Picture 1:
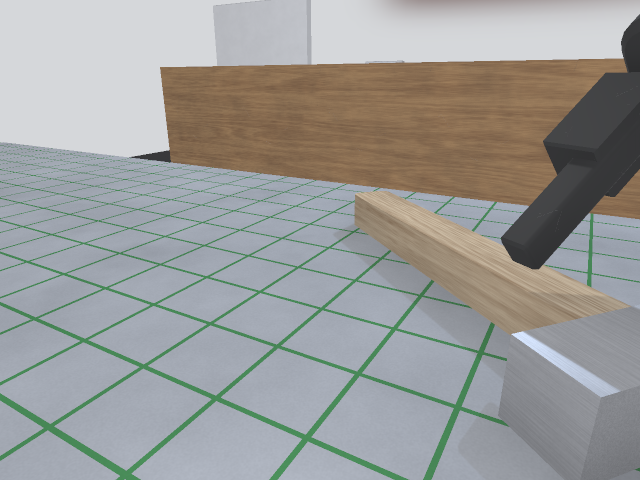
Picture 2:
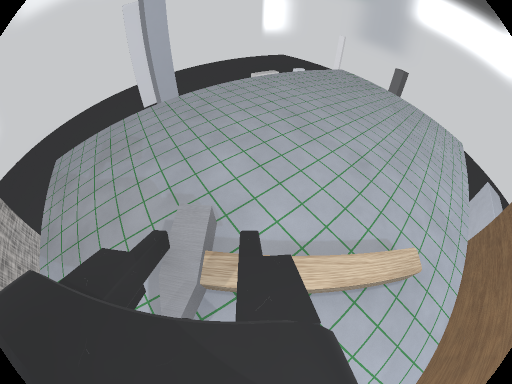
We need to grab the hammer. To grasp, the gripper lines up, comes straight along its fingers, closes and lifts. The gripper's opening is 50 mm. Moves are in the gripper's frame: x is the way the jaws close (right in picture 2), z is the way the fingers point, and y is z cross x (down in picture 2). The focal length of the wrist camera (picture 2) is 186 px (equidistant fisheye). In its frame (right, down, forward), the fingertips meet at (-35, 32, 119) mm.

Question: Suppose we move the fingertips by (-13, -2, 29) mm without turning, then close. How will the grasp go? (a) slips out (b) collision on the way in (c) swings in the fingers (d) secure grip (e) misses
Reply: d

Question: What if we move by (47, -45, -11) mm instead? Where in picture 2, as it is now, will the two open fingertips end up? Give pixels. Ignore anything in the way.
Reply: (232, 172) and (319, 171)

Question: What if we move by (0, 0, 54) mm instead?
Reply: (190, 215) and (241, 214)
